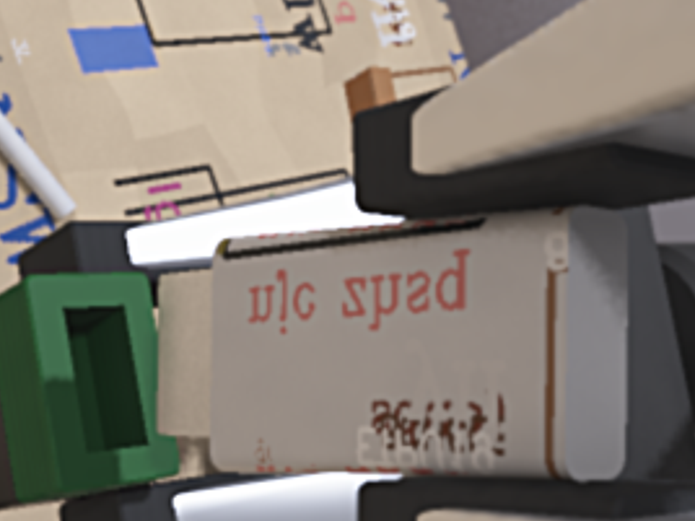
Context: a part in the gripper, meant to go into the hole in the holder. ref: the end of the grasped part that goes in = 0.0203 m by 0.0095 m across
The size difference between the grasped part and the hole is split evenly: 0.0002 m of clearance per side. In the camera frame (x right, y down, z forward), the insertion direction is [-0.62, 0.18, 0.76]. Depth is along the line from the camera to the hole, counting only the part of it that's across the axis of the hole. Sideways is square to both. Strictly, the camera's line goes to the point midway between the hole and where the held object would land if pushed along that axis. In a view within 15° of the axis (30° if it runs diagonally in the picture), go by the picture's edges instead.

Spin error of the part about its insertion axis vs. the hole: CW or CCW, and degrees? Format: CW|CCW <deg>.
CW 5
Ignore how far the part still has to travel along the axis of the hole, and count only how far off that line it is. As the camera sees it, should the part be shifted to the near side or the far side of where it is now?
the near side
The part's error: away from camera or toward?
Away from the camera.
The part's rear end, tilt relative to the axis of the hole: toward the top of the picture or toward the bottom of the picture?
down
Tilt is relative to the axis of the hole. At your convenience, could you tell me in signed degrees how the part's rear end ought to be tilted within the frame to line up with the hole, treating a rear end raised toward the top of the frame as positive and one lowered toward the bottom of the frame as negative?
+11°
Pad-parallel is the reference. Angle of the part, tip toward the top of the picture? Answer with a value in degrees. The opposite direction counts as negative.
1
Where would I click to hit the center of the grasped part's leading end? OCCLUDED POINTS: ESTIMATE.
[187, 355]
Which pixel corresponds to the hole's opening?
[106, 377]
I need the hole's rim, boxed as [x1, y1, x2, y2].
[62, 304, 148, 453]
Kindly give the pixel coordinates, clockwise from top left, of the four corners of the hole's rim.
[62, 307], [124, 304], [148, 445], [86, 453]
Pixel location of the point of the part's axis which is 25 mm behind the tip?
[307, 352]
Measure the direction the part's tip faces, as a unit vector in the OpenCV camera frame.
[-0.65, -0.01, 0.76]
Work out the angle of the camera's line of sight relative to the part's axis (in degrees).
33
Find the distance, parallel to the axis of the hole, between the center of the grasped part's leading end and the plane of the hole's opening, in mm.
19.1 mm
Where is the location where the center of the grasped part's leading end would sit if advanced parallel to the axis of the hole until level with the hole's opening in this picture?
[117, 384]
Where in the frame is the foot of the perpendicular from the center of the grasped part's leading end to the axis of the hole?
[176, 348]
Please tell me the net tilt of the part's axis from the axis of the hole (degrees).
11
